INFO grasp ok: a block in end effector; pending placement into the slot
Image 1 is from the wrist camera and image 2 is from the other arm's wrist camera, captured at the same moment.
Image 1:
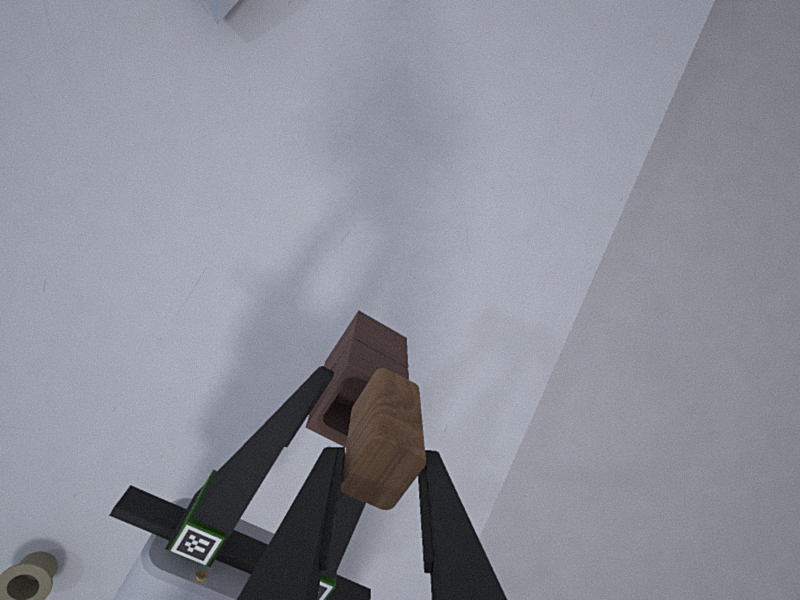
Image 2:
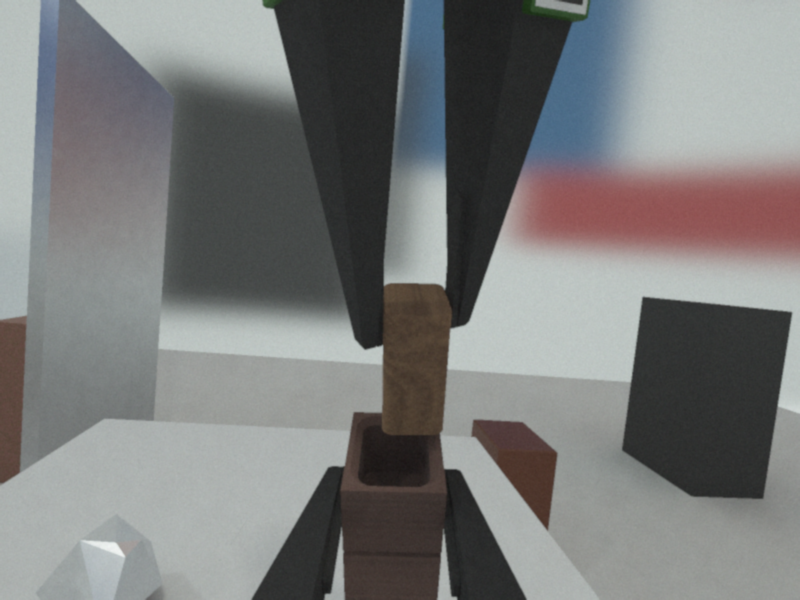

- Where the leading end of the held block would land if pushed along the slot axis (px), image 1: (385, 394)
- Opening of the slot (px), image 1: (357, 413)
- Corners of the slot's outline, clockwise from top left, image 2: (364, 419), (427, 421), (431, 481), (356, 479)
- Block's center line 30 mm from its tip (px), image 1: (383, 455)
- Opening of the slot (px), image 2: (394, 447)
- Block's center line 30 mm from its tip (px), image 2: (414, 324)

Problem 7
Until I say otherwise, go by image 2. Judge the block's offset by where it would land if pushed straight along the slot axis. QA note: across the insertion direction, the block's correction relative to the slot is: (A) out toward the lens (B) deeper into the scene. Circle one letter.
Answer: A

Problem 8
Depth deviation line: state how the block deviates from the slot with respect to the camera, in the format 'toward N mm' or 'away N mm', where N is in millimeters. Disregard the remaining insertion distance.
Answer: away 13 mm
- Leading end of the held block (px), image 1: (385, 399)
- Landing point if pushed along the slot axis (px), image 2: (410, 419)
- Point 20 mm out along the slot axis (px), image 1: (352, 448)

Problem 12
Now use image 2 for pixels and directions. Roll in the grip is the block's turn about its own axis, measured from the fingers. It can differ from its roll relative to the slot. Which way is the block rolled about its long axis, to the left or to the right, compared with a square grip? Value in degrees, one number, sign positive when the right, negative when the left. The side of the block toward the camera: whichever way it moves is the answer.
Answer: -27
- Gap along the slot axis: 0.003 m
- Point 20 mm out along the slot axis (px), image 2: (396, 389)
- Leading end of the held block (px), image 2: (410, 410)
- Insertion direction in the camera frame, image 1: [-0.01, -0.36, 0.93]

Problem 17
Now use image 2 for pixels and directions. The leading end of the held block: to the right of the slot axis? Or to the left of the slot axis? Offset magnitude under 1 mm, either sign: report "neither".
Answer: Right

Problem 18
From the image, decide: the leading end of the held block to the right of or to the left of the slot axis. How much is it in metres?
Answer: Right, 0.004 m

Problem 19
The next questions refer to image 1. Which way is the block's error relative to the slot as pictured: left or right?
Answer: Right

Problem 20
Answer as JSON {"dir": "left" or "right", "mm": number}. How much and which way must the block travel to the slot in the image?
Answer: {"dir": "left", "mm": 10}
